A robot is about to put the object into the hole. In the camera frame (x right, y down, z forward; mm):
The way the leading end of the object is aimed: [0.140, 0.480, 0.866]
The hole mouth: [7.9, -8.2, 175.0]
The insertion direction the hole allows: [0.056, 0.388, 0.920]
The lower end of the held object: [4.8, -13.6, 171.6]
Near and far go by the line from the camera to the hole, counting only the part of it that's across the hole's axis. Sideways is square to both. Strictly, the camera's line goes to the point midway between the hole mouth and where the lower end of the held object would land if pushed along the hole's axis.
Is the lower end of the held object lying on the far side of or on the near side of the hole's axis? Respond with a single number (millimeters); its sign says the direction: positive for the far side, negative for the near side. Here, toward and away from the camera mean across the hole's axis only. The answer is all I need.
3.6
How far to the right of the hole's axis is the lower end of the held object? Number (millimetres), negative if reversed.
-2.6
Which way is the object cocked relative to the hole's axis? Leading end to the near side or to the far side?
near side
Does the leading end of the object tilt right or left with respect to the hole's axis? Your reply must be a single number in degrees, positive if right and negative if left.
5
